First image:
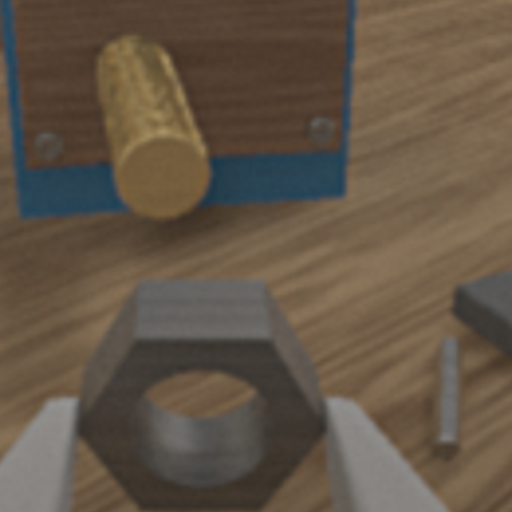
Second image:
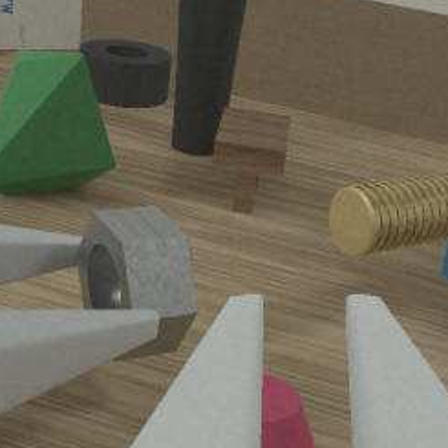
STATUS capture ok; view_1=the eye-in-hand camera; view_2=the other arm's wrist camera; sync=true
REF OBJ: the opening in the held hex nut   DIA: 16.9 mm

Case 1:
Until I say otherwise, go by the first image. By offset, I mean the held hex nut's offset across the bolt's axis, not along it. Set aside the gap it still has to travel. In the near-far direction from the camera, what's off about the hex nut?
It's too far from the camera.

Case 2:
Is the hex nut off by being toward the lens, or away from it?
Away from the lens, 6 mm.

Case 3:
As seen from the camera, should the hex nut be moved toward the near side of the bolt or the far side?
near

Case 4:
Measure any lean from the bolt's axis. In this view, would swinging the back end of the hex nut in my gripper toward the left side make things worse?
Yes

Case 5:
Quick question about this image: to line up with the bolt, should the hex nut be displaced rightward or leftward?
It should be displaced rightward.

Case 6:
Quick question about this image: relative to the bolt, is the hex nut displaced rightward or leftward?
It's displaced leftward.
